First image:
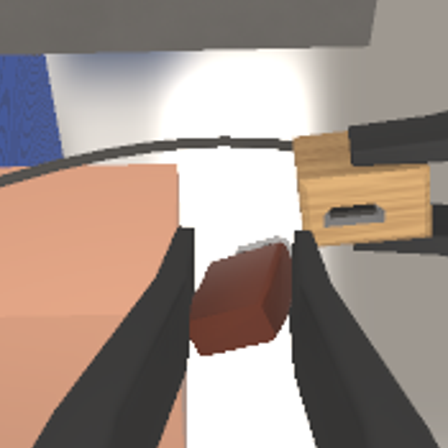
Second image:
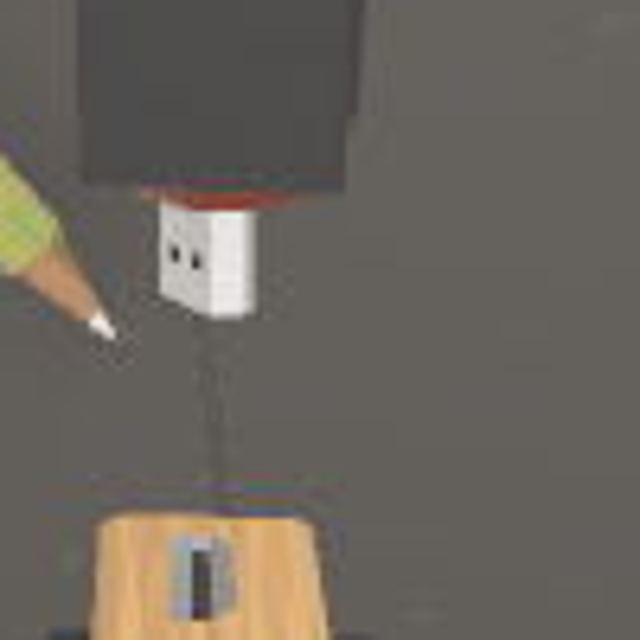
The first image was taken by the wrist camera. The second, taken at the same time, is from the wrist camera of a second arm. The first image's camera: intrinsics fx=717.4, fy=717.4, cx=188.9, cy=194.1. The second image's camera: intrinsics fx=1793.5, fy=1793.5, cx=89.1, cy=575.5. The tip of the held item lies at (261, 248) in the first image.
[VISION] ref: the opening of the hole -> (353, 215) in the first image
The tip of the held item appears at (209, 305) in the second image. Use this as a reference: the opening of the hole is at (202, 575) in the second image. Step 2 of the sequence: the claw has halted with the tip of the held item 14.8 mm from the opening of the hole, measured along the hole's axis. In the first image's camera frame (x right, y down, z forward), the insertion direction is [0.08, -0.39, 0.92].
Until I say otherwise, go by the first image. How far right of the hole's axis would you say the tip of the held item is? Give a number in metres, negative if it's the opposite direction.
-0.0224
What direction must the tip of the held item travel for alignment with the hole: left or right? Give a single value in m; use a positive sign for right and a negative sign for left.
0.0224
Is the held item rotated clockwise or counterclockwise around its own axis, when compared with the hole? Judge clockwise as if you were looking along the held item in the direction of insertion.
Counterclockwise
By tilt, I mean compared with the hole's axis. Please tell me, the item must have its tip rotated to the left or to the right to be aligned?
To the left.
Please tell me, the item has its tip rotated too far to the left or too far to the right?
Too far to the right.
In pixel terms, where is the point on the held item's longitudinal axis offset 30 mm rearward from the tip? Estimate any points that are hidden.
(232, 324)
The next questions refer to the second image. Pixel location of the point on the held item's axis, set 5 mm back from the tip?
(209, 247)
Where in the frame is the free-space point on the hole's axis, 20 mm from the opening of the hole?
(207, 341)
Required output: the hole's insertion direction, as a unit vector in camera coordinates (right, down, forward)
[0.01, 0.88, 0.48]
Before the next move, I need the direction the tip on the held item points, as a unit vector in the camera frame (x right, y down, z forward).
[0.01, 0.96, 0.30]
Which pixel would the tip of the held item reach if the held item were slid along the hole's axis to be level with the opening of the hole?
(206, 458)
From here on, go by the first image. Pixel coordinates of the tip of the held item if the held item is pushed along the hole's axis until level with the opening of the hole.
(260, 221)
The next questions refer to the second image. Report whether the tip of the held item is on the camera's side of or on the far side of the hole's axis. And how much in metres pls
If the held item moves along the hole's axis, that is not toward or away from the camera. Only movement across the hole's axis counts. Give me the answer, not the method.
Far side, 0.0225 m
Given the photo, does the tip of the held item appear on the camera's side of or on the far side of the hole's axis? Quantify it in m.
Far side, 0.0225 m
